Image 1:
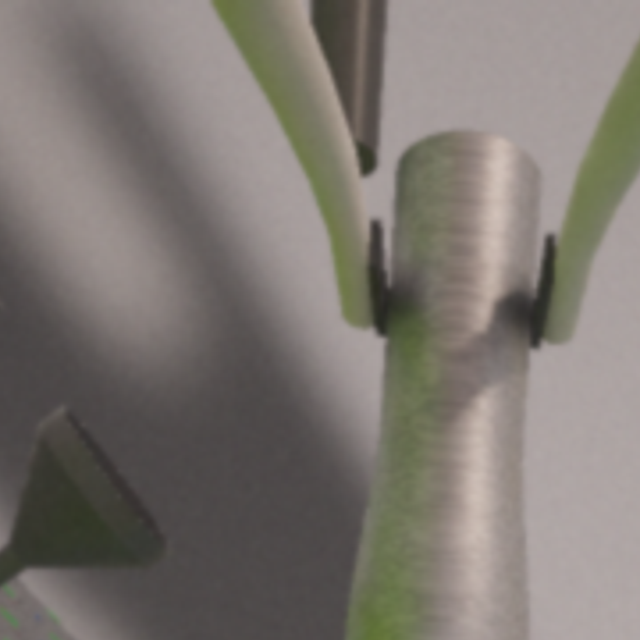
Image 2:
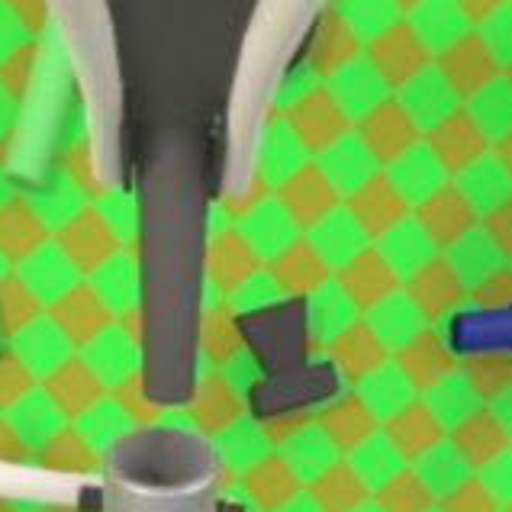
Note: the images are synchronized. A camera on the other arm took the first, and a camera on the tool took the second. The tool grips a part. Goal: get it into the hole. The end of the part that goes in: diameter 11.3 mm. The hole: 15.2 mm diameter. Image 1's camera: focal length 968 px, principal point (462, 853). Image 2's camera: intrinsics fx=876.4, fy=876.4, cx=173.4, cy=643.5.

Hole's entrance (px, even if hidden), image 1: (469, 177)
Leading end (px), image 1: (343, 159)
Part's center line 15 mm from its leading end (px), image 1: (347, 34)
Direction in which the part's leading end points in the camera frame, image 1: [-0.05, 0.99, 0.09]
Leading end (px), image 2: (168, 392)
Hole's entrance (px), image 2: (161, 457)
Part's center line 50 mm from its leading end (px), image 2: (176, 42)
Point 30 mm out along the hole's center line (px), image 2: (169, 269)
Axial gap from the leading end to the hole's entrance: 2 mm
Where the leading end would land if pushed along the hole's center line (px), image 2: (168, 402)
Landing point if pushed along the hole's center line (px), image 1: (342, 174)
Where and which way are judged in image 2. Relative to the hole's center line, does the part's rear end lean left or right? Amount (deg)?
Left, 1.4°
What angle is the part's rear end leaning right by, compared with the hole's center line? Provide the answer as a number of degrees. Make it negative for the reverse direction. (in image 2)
-1.4
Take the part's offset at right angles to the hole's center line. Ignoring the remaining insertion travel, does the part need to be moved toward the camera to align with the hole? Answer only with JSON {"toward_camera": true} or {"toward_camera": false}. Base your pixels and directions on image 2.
{"toward_camera": true}
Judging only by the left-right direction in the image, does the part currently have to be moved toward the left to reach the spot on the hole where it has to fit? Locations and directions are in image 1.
No
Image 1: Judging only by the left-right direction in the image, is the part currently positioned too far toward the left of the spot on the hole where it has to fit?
Yes
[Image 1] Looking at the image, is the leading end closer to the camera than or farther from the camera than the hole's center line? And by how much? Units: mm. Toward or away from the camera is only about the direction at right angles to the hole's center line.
Farther, 3 mm
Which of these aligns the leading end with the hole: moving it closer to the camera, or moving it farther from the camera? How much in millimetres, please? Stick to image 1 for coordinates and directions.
Closer, 3 mm
